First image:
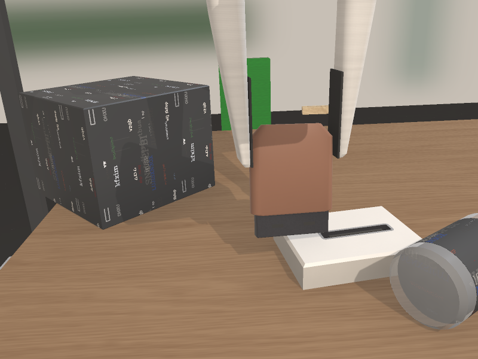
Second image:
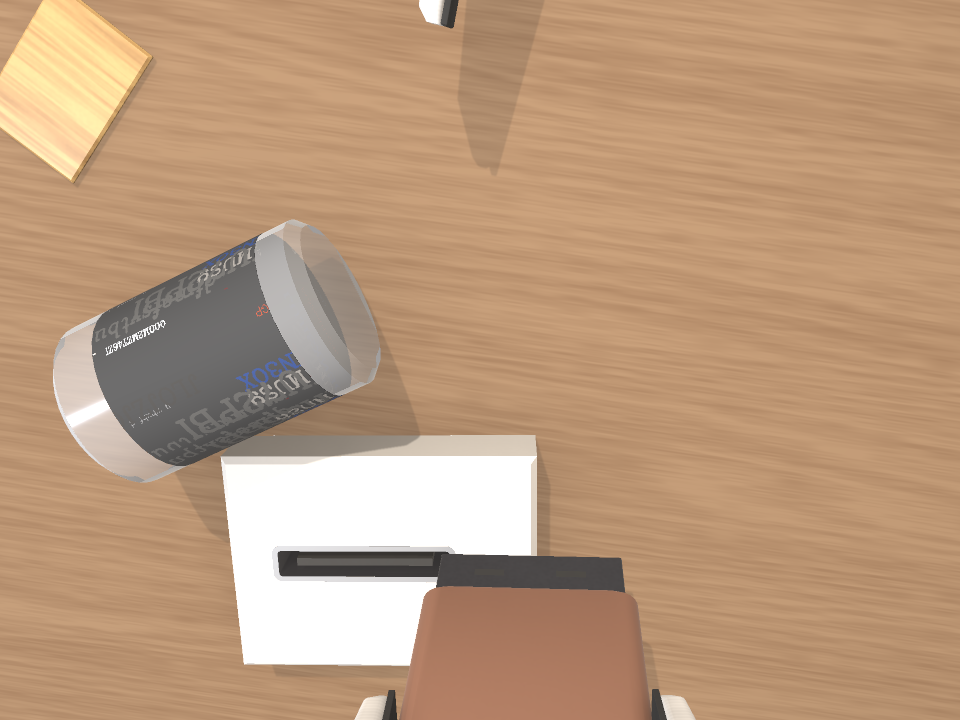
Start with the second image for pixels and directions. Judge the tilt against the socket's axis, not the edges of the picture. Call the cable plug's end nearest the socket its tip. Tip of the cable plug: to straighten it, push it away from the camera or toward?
Away
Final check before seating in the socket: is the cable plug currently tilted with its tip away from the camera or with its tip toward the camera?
It is tilted with its tip 12.4° toward the camera.
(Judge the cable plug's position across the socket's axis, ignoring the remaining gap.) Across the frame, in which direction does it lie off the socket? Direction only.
right
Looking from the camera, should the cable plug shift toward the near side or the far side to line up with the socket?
Far side
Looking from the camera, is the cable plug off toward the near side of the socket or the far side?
Near side
